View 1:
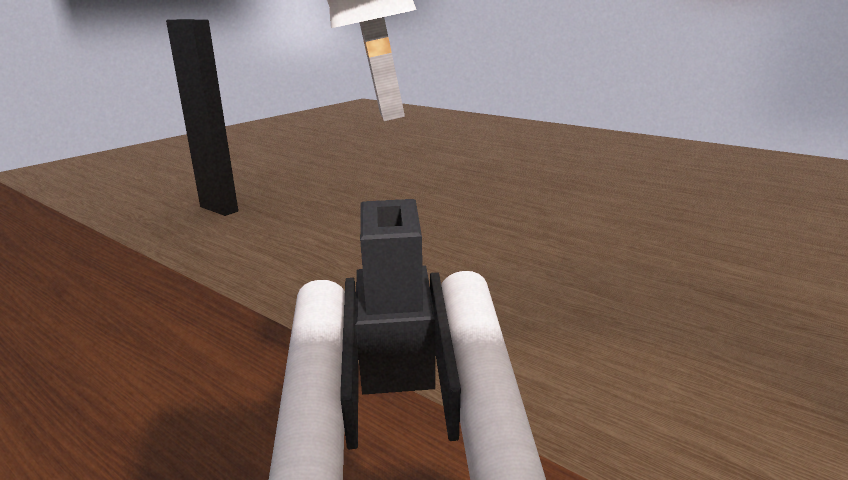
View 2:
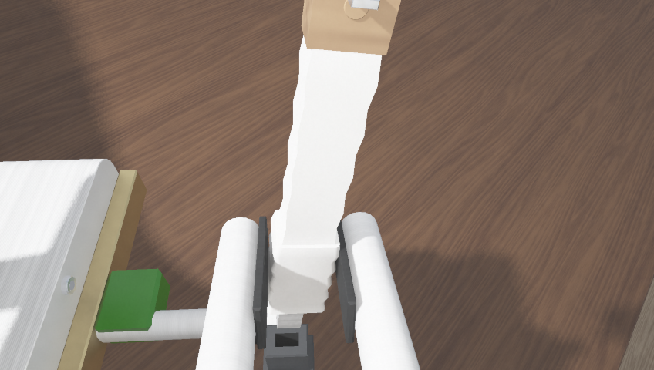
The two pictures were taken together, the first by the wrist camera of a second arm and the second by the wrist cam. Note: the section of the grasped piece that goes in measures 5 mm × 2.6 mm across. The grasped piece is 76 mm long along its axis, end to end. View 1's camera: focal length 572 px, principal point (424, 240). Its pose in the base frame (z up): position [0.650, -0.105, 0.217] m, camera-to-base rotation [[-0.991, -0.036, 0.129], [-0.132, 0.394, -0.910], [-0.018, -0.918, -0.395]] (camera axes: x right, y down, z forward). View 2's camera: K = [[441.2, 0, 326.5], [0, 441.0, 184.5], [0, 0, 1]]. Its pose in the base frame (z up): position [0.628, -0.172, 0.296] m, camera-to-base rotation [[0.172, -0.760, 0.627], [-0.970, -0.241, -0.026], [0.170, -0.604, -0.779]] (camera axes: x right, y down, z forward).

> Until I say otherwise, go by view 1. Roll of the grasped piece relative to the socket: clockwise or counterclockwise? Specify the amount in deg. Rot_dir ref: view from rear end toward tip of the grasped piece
5° counterclockwise
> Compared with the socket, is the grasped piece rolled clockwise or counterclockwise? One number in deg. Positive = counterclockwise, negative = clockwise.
5
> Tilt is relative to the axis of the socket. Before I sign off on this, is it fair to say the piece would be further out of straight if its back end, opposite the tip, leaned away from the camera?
Yes
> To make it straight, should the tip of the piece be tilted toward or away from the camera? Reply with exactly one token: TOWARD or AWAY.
AWAY
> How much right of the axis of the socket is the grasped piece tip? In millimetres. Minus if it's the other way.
0.9
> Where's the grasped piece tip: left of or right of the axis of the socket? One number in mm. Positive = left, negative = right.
-0.9
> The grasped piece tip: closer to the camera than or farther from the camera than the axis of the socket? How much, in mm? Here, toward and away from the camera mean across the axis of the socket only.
0.7 mm farther
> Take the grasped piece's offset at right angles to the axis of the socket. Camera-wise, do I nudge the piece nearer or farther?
nearer
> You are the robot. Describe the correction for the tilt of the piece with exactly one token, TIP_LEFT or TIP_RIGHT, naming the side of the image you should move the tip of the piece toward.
TIP_LEFT
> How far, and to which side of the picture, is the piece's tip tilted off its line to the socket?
10° to the right
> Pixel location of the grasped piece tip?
(392, 115)
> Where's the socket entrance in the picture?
(389, 216)
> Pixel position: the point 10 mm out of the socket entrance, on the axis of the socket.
(385, 145)
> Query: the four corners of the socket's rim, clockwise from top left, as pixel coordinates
(377, 206), (400, 205), (402, 225), (377, 227)
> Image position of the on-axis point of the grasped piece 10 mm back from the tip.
(373, 30)
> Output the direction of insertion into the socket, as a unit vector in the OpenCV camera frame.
[0.01, 0.86, 0.52]
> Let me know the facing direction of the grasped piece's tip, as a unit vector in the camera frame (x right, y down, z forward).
[0.19, 0.90, 0.40]
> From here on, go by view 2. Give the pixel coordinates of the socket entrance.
(287, 339)
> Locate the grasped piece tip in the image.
(288, 322)
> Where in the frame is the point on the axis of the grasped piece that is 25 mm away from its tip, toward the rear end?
(302, 248)
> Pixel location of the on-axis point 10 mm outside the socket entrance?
(285, 324)
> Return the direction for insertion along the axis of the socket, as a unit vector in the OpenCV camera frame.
[-0.04, 0.61, 0.79]
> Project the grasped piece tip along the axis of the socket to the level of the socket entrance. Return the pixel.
(290, 343)
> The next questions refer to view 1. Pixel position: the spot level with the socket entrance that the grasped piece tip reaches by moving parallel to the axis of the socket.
(396, 213)
